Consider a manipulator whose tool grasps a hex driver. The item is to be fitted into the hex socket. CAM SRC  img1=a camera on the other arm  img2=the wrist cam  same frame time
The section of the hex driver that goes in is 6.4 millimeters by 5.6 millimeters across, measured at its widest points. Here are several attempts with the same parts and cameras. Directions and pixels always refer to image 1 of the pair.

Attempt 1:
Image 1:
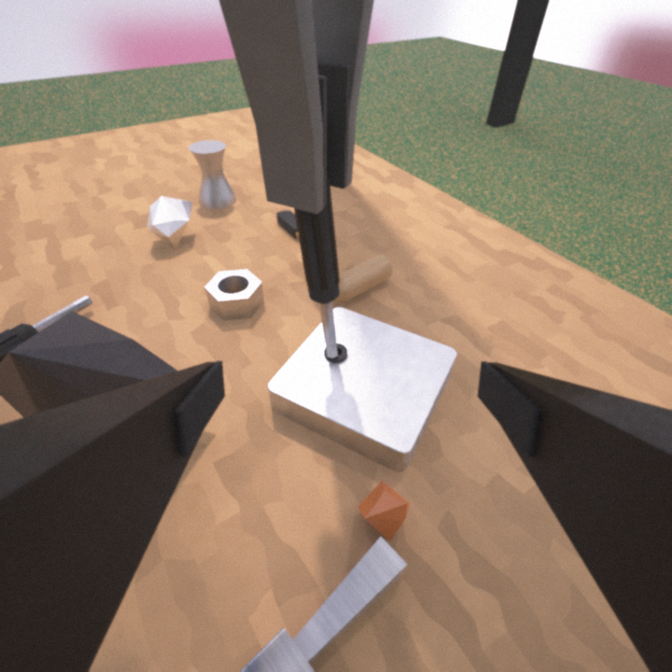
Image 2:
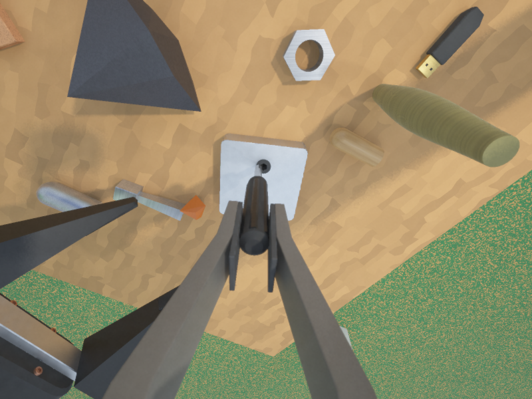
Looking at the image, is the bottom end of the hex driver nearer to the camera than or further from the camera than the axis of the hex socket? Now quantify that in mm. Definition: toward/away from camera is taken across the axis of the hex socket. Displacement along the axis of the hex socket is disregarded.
nearer, 4 mm
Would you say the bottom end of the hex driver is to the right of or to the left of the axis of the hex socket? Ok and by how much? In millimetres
left, 2 mm
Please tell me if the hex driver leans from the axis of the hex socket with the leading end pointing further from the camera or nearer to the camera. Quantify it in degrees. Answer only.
nearer, 3 degrees
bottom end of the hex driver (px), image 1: x=332, y=354

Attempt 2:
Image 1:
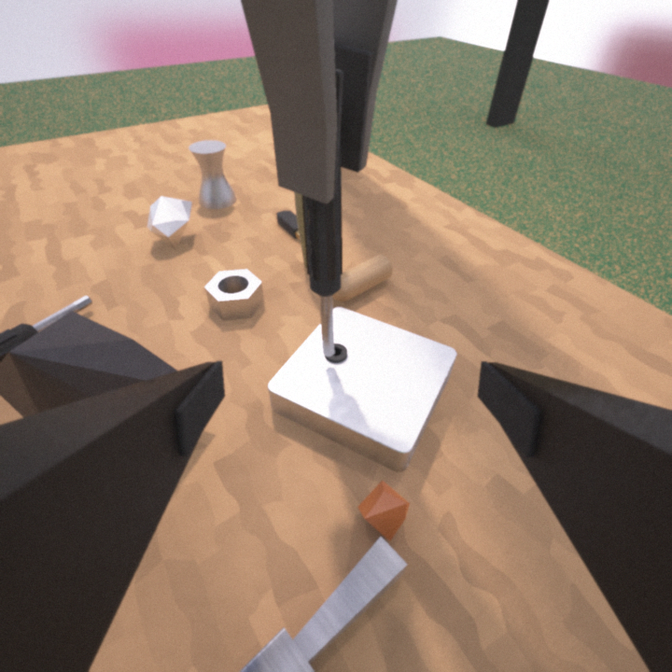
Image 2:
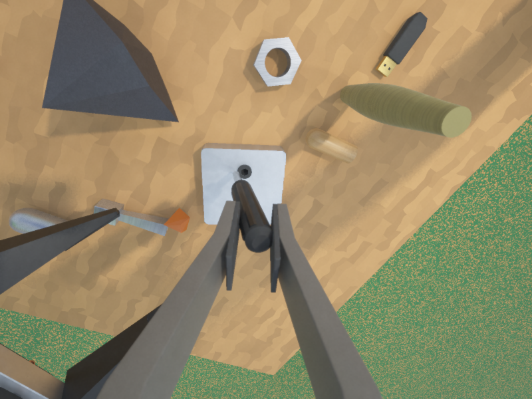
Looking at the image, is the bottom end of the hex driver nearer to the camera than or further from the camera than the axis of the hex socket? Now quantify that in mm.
nearer, 7 mm
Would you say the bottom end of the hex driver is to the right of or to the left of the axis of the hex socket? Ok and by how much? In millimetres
left, 4 mm
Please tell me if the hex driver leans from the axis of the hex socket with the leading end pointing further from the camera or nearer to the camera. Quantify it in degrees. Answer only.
nearer, 8 degrees
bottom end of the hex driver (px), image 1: x=328, y=353
